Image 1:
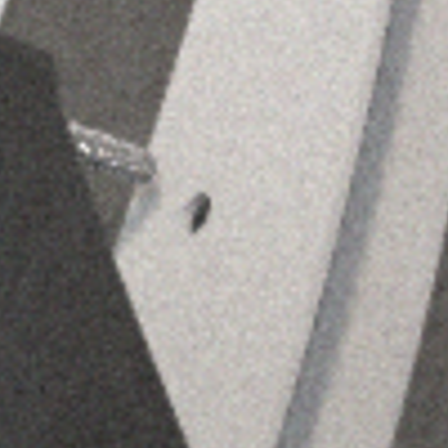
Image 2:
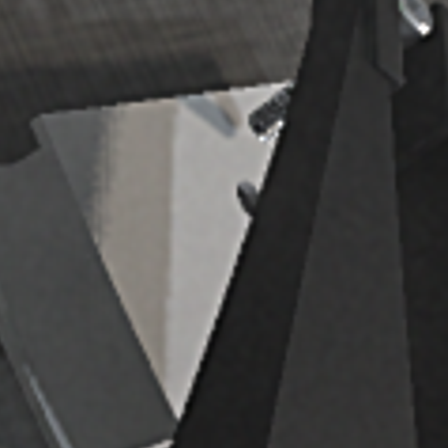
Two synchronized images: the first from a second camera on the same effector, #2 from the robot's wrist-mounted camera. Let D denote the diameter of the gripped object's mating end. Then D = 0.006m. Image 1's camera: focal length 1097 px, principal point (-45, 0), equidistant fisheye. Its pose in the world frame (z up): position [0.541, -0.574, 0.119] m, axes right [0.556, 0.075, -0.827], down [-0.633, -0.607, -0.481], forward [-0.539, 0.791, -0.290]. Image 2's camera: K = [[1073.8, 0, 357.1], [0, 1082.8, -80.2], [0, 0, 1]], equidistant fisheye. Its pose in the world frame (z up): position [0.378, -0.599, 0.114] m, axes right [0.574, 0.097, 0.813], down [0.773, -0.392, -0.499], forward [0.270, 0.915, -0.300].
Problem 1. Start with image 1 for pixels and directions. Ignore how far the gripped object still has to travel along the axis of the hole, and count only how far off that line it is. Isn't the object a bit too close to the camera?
No

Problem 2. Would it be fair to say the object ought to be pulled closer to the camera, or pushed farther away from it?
pulled

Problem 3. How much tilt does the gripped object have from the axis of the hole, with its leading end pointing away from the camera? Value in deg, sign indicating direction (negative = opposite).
-5

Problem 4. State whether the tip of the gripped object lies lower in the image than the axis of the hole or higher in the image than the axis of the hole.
higher

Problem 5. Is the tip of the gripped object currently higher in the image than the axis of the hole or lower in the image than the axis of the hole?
higher
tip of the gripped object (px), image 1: (150, 170)
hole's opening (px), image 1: (194, 214)
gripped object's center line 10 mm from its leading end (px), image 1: (98, 151)
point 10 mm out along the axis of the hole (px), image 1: (147, 188)
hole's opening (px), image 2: (250, 200)
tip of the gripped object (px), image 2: (260, 128)
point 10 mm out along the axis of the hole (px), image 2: (298, 175)
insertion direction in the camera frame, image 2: [-0.81, 0.50, 0.30]
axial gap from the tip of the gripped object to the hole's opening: 3.7 mm
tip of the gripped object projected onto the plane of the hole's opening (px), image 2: (243, 137)
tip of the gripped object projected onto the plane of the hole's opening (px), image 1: (167, 179)

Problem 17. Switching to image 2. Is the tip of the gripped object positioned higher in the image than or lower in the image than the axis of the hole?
higher

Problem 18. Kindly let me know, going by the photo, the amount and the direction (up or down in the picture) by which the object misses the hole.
Up, 10.0 mm
